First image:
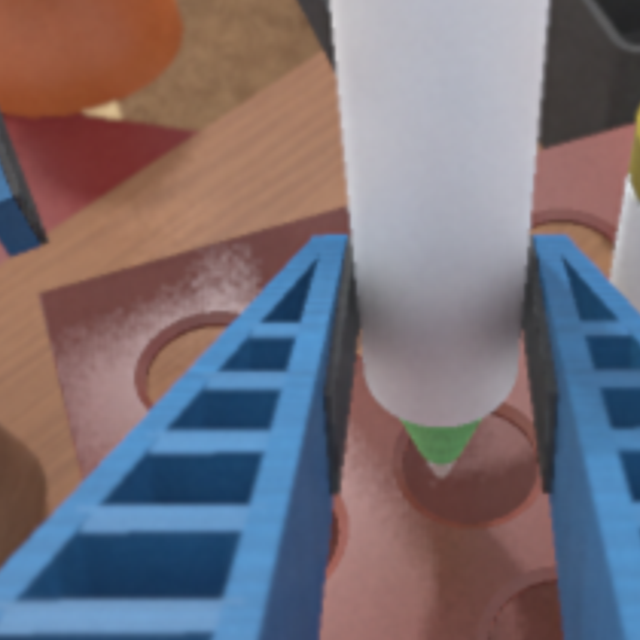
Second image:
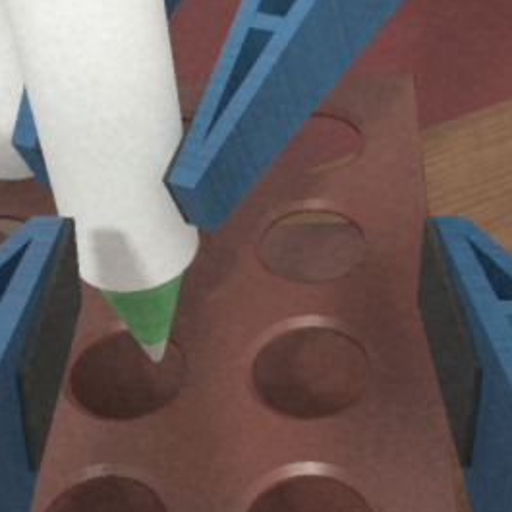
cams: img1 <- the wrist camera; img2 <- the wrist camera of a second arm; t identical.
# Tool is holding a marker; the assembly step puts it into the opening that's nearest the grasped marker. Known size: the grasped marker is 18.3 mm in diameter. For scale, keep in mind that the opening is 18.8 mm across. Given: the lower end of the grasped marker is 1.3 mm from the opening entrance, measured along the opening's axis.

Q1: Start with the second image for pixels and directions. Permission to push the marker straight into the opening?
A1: Not yet. Shift the marker 0.48 cm left. Then slide it straight in.
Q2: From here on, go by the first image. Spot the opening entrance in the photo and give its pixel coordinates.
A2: [470, 459]
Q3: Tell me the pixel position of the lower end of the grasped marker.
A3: [441, 471]
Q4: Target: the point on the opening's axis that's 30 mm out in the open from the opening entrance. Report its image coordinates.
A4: [475, 321]
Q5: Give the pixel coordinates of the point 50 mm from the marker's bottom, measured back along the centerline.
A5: [440, 208]
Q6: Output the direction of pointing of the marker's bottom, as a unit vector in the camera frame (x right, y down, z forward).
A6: [-0.01, 0.65, 0.76]
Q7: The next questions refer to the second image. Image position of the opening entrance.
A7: [127, 367]
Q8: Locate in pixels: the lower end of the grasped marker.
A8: [156, 357]
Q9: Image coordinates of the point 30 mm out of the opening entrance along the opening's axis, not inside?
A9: [95, 227]
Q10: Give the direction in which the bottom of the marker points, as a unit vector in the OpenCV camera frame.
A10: [0.06, 0.71, 0.70]
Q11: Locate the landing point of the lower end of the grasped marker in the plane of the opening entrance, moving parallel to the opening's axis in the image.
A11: [157, 362]
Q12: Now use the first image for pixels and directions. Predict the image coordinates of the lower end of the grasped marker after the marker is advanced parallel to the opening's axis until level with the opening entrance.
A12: [441, 476]
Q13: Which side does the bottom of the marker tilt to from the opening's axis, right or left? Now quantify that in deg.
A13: 0.0°
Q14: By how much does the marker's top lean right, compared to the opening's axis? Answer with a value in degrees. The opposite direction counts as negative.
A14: 0.0
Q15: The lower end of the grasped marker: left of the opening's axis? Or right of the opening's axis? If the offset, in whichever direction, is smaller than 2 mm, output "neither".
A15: left
